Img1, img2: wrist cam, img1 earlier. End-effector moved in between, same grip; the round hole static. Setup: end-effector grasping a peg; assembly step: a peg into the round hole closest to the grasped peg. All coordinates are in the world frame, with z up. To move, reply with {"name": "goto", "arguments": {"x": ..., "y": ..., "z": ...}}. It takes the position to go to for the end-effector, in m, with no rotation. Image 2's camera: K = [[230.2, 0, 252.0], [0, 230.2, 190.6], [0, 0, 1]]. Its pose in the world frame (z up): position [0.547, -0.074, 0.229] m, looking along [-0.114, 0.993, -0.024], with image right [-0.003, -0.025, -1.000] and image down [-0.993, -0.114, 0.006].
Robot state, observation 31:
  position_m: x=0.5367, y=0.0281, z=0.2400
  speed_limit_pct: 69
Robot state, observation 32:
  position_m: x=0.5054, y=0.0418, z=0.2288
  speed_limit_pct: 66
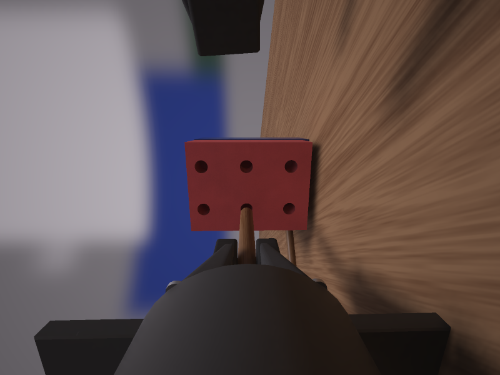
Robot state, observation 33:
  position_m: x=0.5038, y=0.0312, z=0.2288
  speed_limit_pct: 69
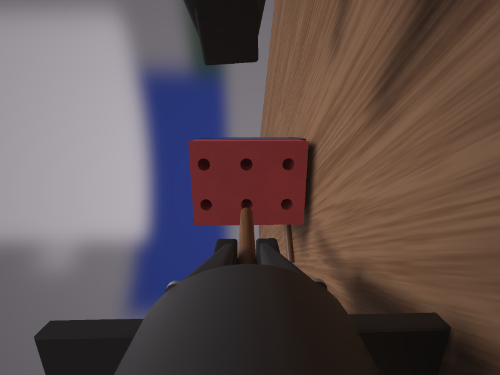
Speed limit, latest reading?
69%
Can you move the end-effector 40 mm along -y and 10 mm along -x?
{"name": "goto", "arguments": {"x": 0.4938, "y": -0.0088, "z": 0.2288}}
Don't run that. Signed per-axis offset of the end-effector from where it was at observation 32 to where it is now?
x=-0.0016, y=-0.0106, z=0.0000
